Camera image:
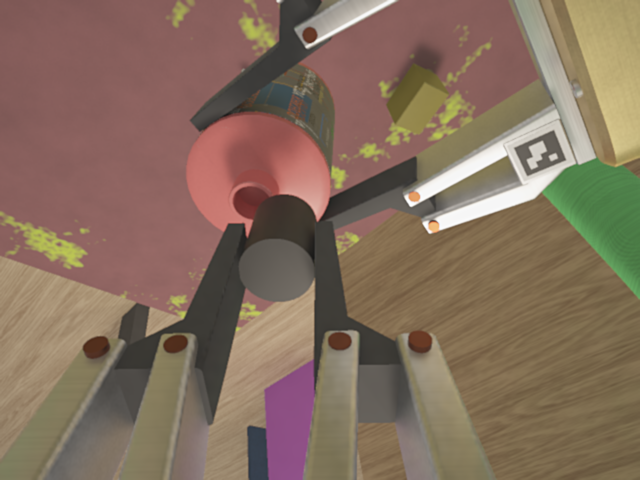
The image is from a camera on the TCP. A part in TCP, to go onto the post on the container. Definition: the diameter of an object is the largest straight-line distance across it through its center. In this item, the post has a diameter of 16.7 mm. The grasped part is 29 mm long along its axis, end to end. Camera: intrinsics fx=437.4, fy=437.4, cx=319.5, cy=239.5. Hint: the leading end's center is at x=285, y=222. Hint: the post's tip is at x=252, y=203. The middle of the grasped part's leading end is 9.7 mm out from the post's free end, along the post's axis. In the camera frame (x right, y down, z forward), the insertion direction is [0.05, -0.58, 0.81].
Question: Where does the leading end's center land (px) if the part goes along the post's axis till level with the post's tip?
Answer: x=288, y=206
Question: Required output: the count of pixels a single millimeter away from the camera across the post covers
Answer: 2.4
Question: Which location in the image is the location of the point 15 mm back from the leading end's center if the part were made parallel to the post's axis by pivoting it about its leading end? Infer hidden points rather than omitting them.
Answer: x=279, y=249
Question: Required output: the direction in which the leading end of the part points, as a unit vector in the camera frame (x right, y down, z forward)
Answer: [0.01, -0.50, 0.87]
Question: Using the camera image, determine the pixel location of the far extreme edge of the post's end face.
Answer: x=247, y=222
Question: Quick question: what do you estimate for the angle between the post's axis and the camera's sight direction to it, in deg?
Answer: 33.1
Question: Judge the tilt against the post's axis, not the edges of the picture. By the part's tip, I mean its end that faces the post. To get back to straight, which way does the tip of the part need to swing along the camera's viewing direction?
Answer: Toward the camera
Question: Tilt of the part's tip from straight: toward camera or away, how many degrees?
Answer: Away, 6.3°
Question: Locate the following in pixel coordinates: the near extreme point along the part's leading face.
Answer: x=293, y=194
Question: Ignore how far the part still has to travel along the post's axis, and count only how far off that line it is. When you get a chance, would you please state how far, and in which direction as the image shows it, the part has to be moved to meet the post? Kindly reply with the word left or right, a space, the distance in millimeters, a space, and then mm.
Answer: left 12.5 mm
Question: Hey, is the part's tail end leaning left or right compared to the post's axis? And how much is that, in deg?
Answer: 0.3° right
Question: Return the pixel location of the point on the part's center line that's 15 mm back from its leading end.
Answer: x=281, y=245
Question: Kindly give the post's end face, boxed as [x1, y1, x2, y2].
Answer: [228, 182, 276, 223]
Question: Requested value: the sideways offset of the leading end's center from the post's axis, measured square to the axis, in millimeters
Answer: 12.8
